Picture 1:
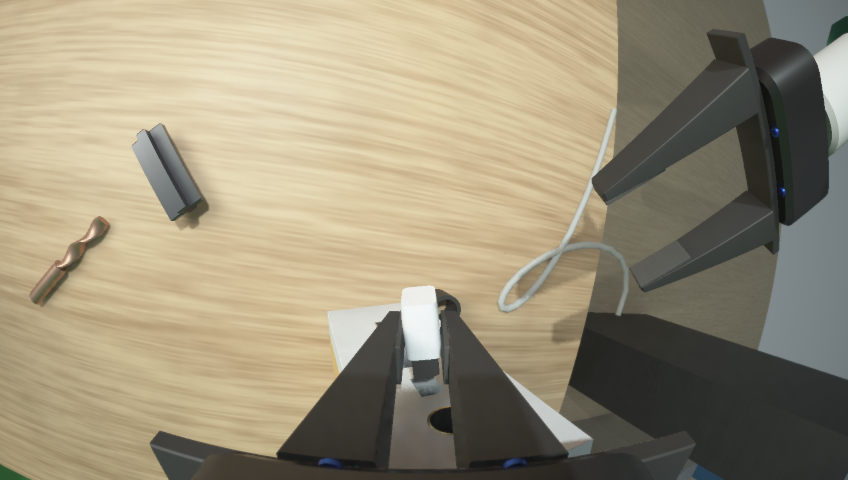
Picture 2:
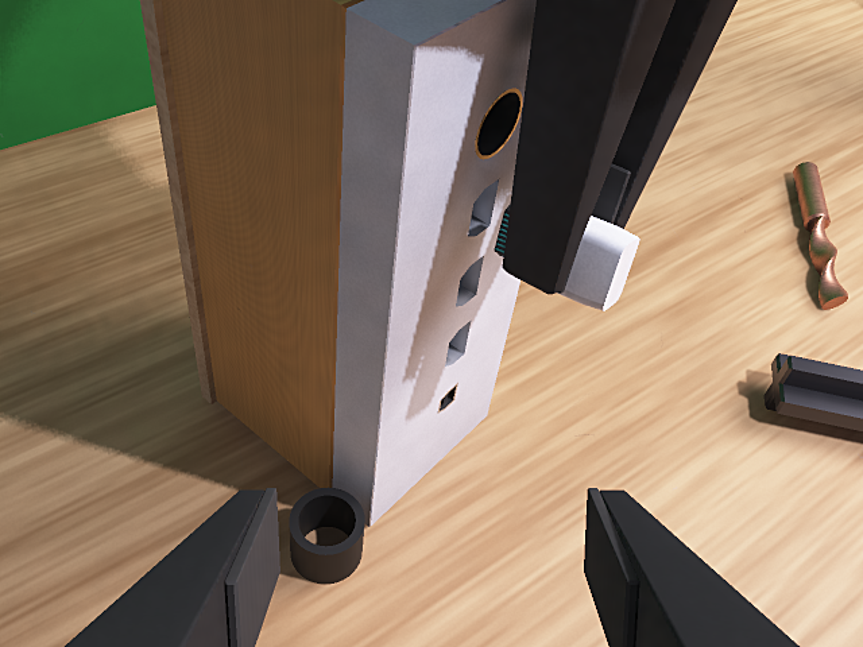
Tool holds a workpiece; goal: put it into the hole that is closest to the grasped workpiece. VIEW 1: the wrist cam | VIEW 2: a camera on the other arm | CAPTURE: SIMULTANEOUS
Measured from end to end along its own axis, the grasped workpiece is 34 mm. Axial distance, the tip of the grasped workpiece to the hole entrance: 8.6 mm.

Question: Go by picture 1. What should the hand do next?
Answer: Swing the workpiece's tail end 4° right and 7° away from the camera, pivoting on its tip. Roll it 19° counterclockwise, as seen from its tail end. Then slide it straight in.
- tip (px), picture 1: [426, 367]
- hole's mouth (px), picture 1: [427, 385]
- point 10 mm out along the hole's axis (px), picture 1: [426, 365]
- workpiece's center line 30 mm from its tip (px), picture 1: [419, 304]
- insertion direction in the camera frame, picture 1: [0.04, 0.99, 0.13]
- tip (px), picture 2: [507, 226]
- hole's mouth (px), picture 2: [482, 211]
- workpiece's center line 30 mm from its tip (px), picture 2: [608, 269]
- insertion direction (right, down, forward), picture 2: [-0.76, -0.53, 0.38]
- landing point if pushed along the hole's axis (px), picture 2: [482, 211]
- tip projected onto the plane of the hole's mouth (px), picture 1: [427, 385]
